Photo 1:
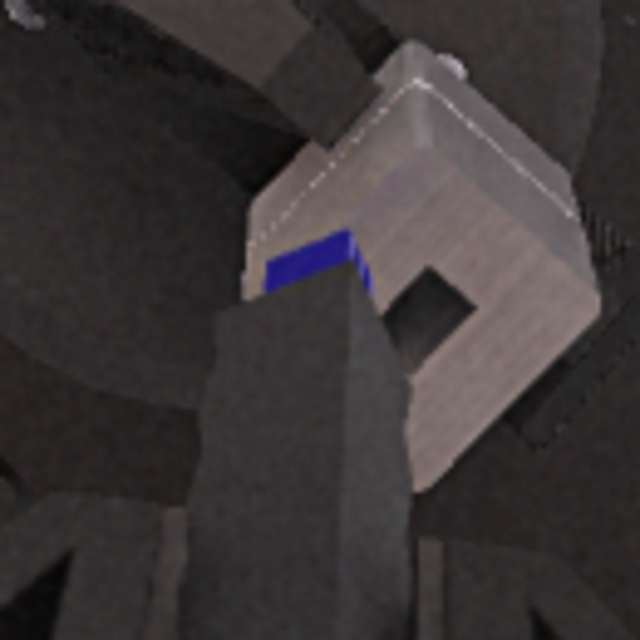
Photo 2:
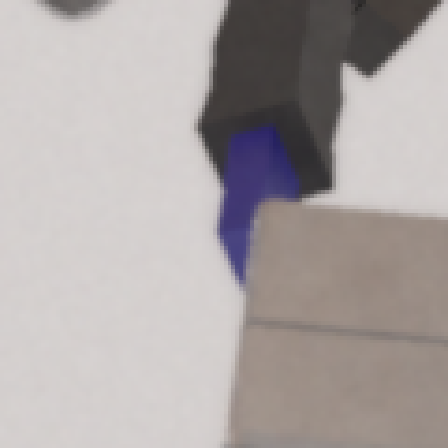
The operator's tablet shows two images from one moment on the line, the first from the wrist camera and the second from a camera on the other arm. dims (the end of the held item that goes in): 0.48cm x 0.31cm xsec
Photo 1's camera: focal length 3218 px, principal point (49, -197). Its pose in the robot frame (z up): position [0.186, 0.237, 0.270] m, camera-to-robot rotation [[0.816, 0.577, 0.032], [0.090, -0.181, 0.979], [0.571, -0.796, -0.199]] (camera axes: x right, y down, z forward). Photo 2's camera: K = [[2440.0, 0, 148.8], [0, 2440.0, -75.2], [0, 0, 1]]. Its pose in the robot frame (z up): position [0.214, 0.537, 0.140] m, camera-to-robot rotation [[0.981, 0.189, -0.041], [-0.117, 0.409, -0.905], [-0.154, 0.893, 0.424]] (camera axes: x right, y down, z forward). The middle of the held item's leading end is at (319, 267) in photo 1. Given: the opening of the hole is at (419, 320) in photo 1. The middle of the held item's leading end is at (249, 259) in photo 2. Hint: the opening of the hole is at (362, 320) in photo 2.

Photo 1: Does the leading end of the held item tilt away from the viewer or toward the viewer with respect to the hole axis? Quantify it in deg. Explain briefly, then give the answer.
If it were straight, the held item would be seen about 18° from end-on
It's seen about 20° from end-on
Its rear end leans 20 - 18 = 2° away from the viewer, so its leading end points toward the viewer
=> toward, 2 degrees

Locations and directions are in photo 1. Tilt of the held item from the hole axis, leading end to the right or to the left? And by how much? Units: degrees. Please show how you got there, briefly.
Leading end at (319, 267)
30 mm back along its center line: (303, 497)
If it were straight, that would be at (317, 478)
The difference has a component of 15.3 px to the left
At about 22.29 px/mm, that's 15.3 / 22.29 = 0.7 mm
Its rear end leans asin(0.7 / 30) = 1° that way, so its leading end points to the right
=> right, 1 degree

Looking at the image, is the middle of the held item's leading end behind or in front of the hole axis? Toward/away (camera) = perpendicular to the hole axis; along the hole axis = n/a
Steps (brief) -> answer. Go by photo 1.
Photo 1: leading end at (319, 267), hole at (419, 320)
Photo 2: leading end at (249, 259), hole at (362, 320)
Let g be the gap along the axis, d the offset away from photo 1's camera, and s the offset to the right in photo 1
s ≈ -5.4 mm
In photo 1 it looks -3.2 mm out along the axis: 0.33 g + 0.94 d + 0.04 s = -3.2
In photo 2 it looks 3.3 mm out along the axis: 0.54 g + 0.58 d - 0.6 s = 3.3
Solving: g = 5.7 mm, d = -5.2 mm
=> in front

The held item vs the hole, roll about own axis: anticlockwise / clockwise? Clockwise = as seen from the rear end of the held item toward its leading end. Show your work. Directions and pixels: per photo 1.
Across its leading end, its midline runs from (278, 283) to (360, 251)
Matched to the hole, that would run from (289, 298) to (349, 236)
So it's rolled about 24° clockwise
=> clockwise

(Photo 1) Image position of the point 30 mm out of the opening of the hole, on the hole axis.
(437, 533)

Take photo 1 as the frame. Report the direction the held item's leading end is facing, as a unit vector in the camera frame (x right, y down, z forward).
[0.11, -0.20, 0.97]

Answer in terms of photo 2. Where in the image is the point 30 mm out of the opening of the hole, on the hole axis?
(377, 92)

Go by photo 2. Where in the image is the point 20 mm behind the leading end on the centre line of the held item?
(274, 101)

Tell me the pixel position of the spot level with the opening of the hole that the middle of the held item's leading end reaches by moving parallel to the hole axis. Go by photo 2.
(243, 306)

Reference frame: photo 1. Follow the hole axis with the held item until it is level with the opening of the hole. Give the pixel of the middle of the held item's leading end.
(319, 236)
